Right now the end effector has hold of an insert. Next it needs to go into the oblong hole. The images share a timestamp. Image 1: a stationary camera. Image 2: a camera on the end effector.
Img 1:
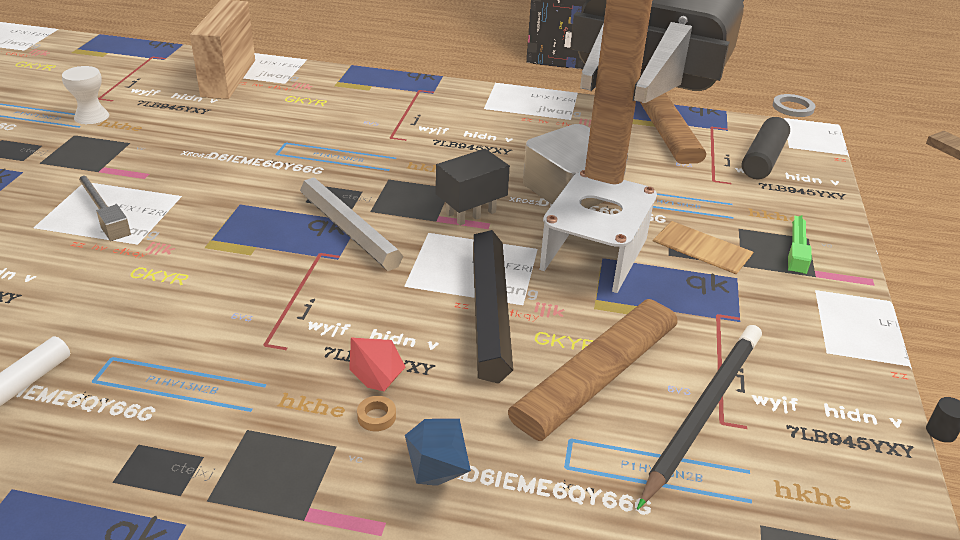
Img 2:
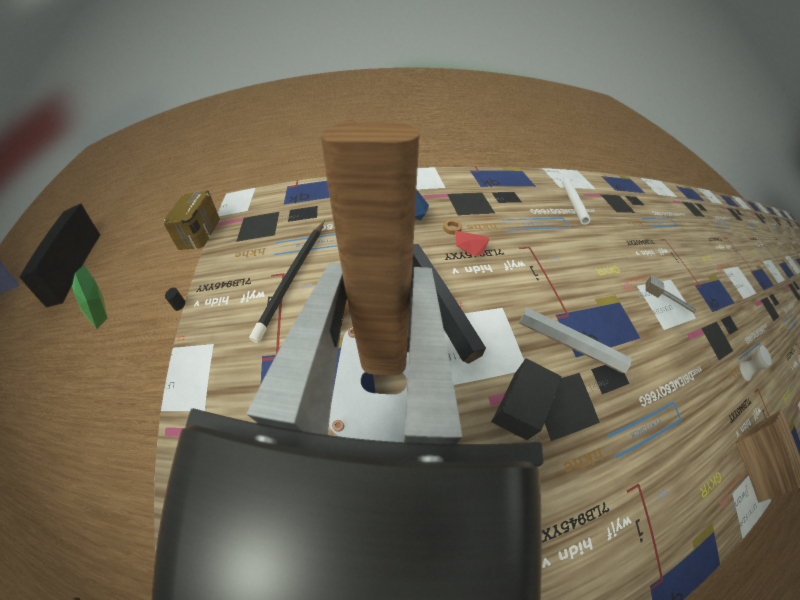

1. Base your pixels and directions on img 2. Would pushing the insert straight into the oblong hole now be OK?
Yes. It's lined up and straight, so slide it straight in.

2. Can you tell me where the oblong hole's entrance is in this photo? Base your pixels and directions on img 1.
[600, 204]

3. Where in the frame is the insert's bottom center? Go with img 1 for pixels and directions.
[603, 176]

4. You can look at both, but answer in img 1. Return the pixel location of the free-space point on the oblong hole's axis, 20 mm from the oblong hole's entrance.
[605, 174]

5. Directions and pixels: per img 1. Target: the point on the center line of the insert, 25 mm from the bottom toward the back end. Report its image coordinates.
[609, 136]

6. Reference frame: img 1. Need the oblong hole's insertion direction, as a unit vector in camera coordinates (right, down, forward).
[-0.04, 0.80, 0.60]

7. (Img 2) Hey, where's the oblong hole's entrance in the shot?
[383, 380]

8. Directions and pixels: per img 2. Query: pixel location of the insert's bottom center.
[383, 363]

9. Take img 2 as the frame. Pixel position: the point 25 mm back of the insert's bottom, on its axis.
[381, 336]

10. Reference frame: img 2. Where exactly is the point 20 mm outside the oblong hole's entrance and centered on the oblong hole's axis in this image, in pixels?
[382, 364]

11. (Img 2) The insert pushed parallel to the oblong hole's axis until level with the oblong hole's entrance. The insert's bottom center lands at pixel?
[384, 379]

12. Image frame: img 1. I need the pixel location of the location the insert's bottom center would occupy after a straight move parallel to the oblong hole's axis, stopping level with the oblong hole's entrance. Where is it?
[599, 205]

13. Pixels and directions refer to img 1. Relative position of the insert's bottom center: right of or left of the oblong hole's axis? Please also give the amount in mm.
0.7 mm left
